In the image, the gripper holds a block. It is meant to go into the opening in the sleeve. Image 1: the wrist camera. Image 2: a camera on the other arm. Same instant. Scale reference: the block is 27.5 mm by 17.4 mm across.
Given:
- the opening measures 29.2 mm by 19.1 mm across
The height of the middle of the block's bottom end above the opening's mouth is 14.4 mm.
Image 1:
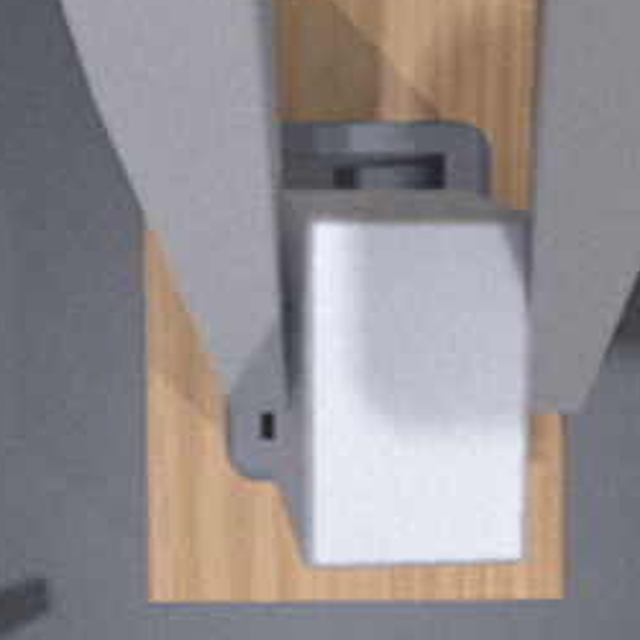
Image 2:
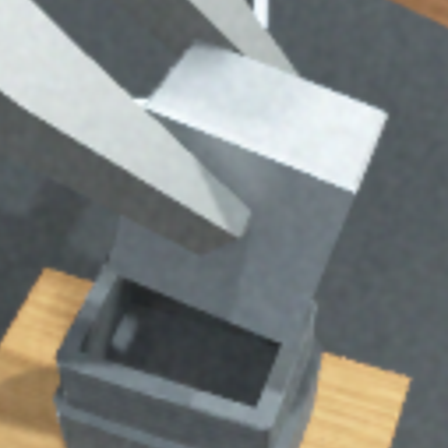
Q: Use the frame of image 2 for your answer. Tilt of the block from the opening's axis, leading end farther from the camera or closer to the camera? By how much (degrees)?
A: 5° closer

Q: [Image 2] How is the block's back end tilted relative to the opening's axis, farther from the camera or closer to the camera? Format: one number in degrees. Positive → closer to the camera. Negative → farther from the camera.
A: -5

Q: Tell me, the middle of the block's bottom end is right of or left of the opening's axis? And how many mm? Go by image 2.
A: 5.0 mm right

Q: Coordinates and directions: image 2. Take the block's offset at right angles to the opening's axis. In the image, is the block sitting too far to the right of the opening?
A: Yes

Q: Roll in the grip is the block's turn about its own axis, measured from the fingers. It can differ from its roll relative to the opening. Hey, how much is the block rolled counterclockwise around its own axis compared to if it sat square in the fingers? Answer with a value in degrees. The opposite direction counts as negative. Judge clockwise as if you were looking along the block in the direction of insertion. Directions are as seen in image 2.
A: -1

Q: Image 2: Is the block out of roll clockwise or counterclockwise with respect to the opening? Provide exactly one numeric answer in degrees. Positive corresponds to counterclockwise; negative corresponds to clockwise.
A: 0

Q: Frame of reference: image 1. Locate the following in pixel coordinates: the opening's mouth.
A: [352, 296]

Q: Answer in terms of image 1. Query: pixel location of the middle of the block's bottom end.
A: [368, 337]

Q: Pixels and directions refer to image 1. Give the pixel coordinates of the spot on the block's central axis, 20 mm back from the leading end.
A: [399, 372]

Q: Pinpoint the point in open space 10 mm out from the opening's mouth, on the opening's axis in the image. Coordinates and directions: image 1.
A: [348, 291]

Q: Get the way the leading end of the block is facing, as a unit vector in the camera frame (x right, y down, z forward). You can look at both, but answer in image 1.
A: [-0.16, -0.16, 0.97]

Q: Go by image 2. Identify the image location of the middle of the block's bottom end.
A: [219, 272]

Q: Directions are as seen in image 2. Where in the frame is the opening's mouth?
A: [187, 330]

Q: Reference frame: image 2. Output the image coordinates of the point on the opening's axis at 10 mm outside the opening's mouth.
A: [185, 292]

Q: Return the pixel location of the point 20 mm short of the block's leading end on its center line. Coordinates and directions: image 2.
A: [251, 170]

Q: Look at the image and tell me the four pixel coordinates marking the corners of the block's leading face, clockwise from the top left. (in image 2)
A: [158, 204], [318, 270], [287, 345], [114, 273]

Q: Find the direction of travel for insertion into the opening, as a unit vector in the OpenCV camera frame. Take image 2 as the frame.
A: [-0.01, 0.62, 0.78]

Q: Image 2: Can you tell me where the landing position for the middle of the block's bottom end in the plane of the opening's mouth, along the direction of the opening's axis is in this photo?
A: [219, 328]

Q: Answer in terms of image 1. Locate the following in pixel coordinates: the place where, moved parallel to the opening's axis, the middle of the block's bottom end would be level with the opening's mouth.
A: [373, 340]
